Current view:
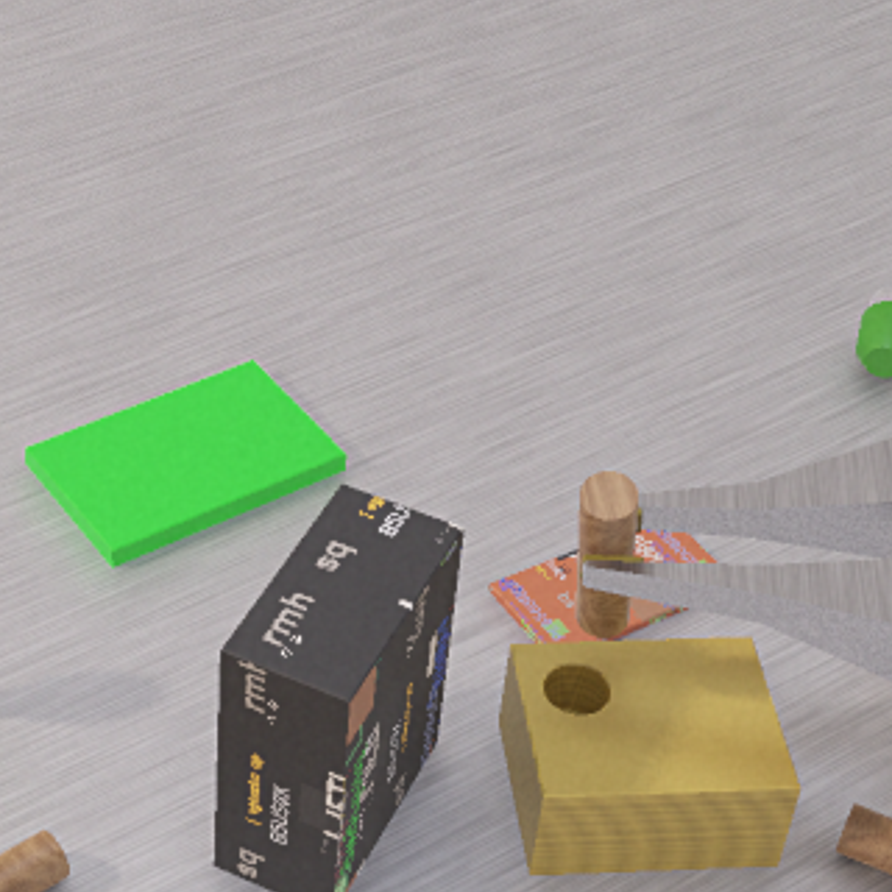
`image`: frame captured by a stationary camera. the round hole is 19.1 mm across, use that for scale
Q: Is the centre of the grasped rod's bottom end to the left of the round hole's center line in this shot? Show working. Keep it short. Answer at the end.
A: Tip at (602, 614), round hole at (576, 688)
Gap along the axis ≈ 27.7 mm
Pushed straight in, it lands at (589, 682)
Its miss has a component of 11.7 px to the right
Scale that way ≈ 3.57 px/mm
Offset = 11.7 / 3.57 = 3.3 mm
=> no

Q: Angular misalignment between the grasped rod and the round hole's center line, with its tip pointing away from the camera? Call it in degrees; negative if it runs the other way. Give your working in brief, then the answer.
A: Tip at (602, 614)
50 mm back along its center line: (607, 518)
If it were straight, that would be at (628, 481)
The difference has a component of 34.7 px nearer to the camera
At about 2.57 px/mm, that's 34.7 / 2.57 = 13.5 mm
Its top leans asin(13.5 / 50) = 16° that way, so its tip points further from the camera
=> 16

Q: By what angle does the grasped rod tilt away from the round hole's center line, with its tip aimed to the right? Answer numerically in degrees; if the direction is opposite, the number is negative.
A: 4
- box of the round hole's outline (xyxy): [543, 663, 610, 713]
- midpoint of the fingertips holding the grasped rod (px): (582, 542)
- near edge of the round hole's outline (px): (572, 712)
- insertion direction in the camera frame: [-0.02, 0.74, 0.67]
